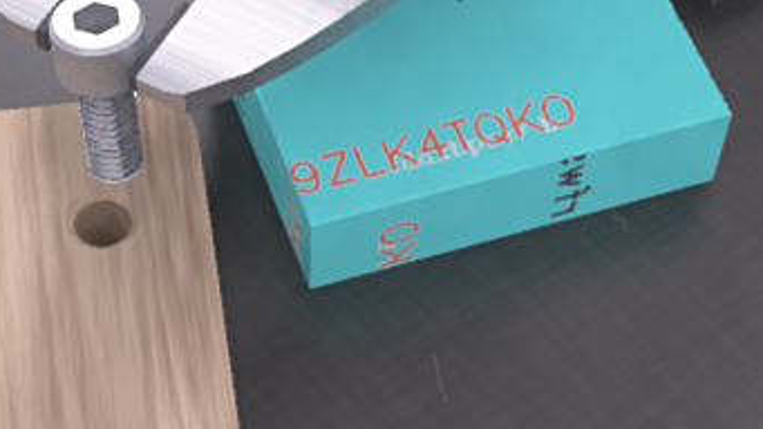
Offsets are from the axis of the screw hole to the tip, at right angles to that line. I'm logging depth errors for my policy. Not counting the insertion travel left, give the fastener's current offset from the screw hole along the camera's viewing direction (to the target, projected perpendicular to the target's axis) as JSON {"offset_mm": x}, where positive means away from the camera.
{"offset_mm": 3.8}

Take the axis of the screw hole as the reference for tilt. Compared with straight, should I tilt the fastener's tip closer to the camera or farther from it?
Farther from the camera.

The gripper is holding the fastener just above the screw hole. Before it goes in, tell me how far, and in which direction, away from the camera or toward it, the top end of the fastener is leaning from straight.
7.4 degrees, away from the camera

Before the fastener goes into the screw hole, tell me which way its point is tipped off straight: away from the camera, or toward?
Toward

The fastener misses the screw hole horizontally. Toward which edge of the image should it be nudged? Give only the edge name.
left

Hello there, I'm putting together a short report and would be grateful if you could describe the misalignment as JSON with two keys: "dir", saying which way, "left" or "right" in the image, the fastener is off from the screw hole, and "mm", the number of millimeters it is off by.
{"dir": "right", "mm": 3.5}
